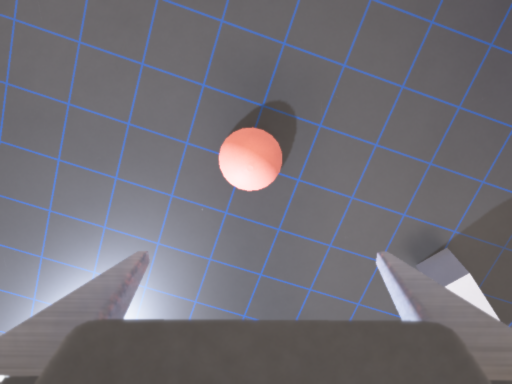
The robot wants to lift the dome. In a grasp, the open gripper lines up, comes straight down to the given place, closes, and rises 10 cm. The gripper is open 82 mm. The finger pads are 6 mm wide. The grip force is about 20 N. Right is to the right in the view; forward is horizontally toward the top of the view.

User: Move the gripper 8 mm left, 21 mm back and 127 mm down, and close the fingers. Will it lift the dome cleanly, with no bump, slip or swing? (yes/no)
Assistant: no

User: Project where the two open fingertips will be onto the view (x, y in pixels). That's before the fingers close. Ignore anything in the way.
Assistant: (189, 188) and (312, 188)

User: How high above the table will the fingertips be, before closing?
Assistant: 12 mm

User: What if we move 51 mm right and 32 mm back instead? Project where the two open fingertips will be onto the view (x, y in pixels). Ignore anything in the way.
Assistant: (288, 331) and (501, 333)

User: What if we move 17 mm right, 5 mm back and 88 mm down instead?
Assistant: (219, 187) and (365, 187)

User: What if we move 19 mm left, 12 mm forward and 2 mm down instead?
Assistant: (92, 223) and (323, 224)

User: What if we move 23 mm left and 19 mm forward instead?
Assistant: (77, 208) and (314, 209)

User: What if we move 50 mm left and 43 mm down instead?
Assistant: (64, 208) and (242, 209)

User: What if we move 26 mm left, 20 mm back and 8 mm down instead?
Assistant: (93, 291) and (299, 292)
